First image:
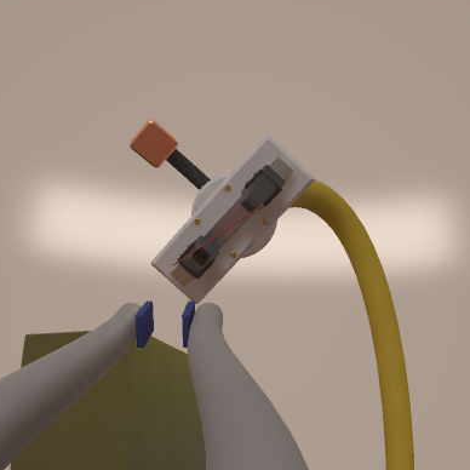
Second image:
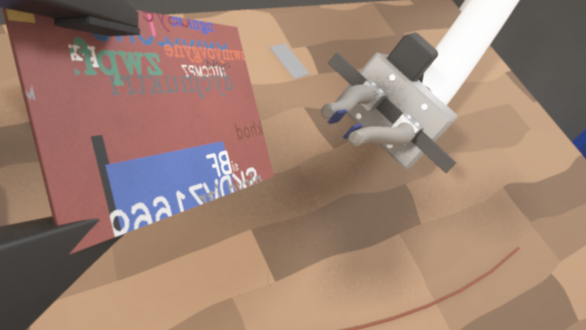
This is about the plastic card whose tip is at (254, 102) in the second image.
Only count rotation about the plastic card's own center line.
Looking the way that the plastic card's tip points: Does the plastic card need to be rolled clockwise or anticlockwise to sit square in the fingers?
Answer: clockwise

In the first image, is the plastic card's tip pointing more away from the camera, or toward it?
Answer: toward

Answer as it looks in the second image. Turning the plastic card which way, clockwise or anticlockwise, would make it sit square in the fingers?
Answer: clockwise

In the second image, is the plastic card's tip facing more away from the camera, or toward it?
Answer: away
